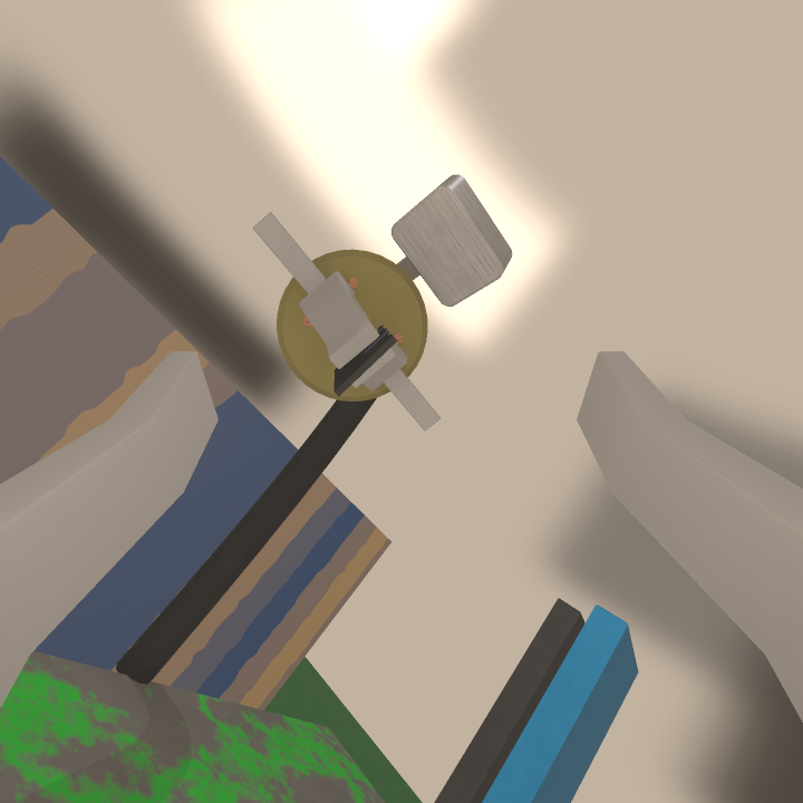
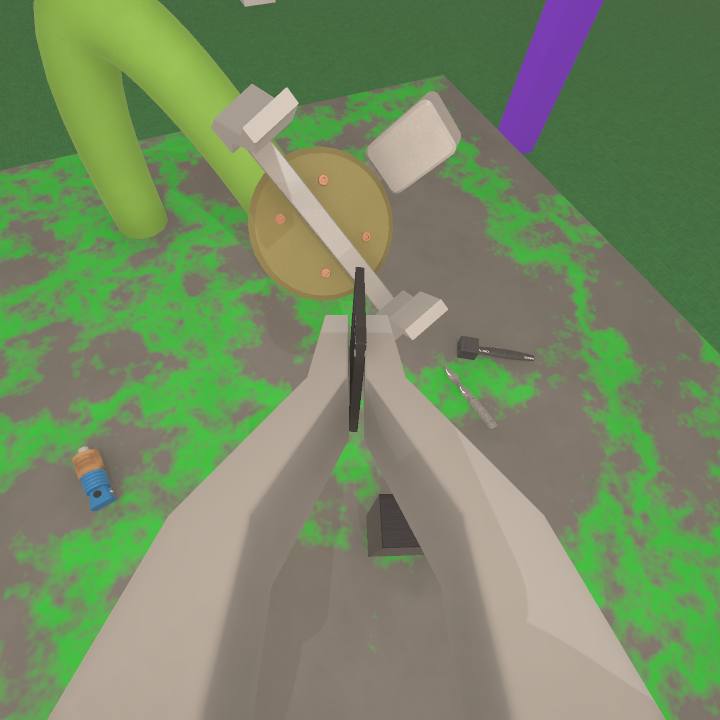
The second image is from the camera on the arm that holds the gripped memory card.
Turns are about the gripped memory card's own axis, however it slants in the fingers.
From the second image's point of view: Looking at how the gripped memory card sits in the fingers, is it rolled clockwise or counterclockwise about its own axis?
clockwise
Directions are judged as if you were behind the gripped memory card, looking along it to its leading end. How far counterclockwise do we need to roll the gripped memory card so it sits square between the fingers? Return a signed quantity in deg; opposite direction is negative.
4
